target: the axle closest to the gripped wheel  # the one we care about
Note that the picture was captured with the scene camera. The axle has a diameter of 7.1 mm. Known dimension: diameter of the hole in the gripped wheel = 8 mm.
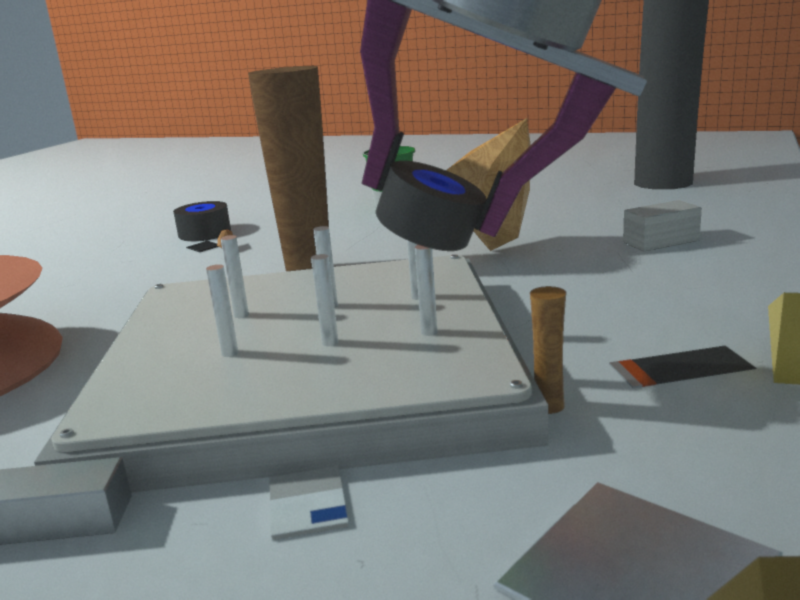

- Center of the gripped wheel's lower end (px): [421, 228]
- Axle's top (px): [423, 246]
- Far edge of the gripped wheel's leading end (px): [422, 211]
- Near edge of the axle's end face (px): [423, 249]
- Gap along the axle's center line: 7.8 mm
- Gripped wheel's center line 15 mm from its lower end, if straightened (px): [419, 191]
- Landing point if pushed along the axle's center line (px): [422, 246]
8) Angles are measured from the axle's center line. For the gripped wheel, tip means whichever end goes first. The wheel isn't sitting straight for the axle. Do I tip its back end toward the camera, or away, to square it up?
Away
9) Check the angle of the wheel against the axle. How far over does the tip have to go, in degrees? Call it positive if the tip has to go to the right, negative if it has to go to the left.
+23°
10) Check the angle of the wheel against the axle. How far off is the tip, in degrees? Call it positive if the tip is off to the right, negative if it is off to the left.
-23°
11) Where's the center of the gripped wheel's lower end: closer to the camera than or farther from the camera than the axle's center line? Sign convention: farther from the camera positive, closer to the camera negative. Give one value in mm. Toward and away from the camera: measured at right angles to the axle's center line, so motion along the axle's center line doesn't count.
0.1
